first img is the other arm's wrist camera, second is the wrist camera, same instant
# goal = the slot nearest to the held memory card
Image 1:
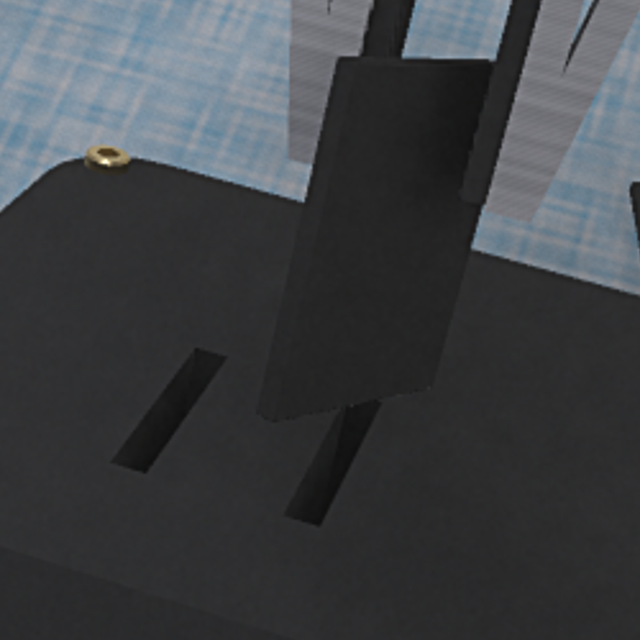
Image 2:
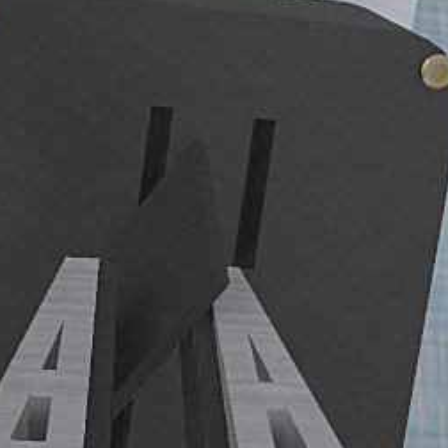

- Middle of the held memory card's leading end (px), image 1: (348, 401)
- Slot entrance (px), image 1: (335, 455)
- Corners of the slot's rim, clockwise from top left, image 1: (349, 392), (382, 402), (320, 527), (282, 515)
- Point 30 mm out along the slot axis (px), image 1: (402, 163)
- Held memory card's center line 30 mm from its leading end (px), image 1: (429, 84)
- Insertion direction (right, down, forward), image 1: [-0.16, 0.80, 0.58]
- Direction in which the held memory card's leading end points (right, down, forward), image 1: [-0.21, 0.87, 0.45]
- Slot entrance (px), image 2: (152, 182)
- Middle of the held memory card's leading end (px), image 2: (153, 198)
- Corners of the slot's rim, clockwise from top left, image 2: (151, 105), (173, 108), (152, 258), (131, 256)
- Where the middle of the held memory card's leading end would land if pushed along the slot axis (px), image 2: (152, 182)
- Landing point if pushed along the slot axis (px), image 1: (335, 455)

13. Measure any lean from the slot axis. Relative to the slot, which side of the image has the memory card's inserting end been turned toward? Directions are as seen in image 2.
Right

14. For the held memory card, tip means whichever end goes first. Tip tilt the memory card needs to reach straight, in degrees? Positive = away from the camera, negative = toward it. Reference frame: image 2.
+8.6°

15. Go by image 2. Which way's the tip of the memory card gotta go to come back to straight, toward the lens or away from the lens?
Away

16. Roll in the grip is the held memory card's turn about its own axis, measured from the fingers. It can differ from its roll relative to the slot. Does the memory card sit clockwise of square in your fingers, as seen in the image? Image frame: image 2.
Yes

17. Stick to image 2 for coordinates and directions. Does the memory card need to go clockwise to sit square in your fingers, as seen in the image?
No

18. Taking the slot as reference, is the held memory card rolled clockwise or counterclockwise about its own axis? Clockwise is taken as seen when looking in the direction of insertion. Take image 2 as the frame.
Clockwise

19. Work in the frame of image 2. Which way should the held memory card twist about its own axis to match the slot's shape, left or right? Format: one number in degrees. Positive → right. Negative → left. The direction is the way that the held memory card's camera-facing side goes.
-28.2
